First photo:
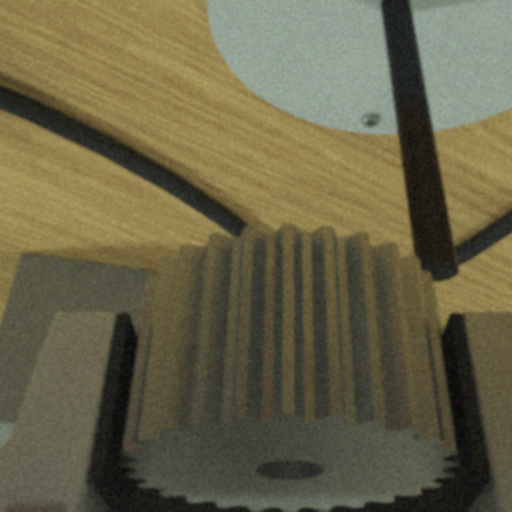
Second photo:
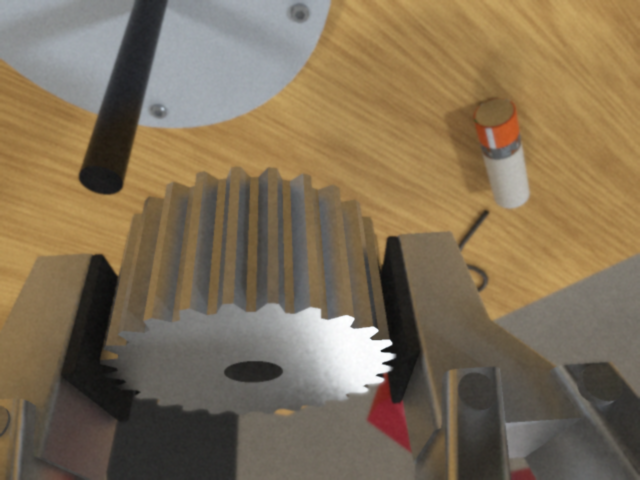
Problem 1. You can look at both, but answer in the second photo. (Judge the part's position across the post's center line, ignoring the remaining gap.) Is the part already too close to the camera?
No
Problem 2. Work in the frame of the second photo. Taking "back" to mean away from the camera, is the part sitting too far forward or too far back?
too far back
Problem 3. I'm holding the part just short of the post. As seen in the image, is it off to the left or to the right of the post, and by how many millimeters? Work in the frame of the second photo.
To the right, 28.0 mm
